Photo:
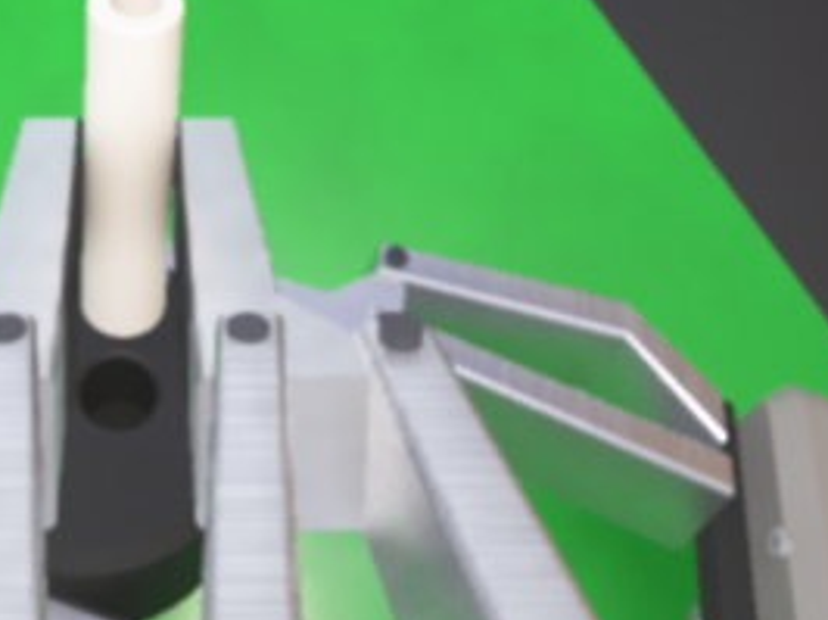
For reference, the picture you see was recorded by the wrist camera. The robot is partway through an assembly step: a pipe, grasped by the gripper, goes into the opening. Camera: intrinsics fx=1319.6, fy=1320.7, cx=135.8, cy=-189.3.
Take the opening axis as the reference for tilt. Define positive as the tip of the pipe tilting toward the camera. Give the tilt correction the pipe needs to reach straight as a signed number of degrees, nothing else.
-5
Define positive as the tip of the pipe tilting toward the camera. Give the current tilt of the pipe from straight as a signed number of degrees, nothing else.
5
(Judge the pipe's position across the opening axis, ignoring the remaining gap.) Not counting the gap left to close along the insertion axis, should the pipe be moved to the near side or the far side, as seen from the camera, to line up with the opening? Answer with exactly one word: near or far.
far
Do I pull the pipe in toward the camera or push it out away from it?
Push it out away from the camera, 5.2 mm.
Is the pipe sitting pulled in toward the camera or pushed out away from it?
Pulled in toward the camera, 5.2 mm.
